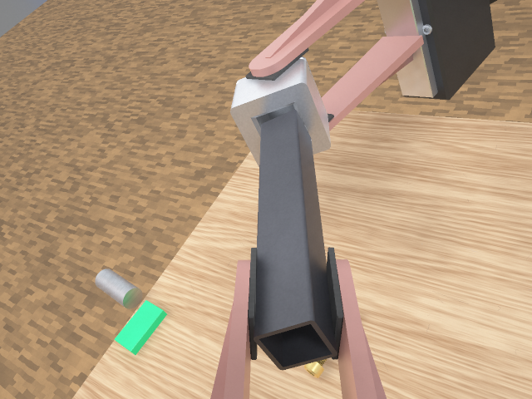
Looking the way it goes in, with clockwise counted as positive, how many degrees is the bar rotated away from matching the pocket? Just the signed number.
-4

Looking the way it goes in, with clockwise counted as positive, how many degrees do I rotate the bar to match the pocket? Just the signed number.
+4

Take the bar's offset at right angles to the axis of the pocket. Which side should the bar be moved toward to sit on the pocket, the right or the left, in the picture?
left

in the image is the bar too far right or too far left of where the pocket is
too far right

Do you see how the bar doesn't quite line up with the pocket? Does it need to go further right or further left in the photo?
It needs to go further left.

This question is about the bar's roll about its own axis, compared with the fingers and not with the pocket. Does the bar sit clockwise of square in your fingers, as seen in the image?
No

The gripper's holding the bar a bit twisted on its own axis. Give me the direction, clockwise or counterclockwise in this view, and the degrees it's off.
Counterclockwise, 26°

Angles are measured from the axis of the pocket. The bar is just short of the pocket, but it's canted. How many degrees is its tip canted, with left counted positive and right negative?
+2°
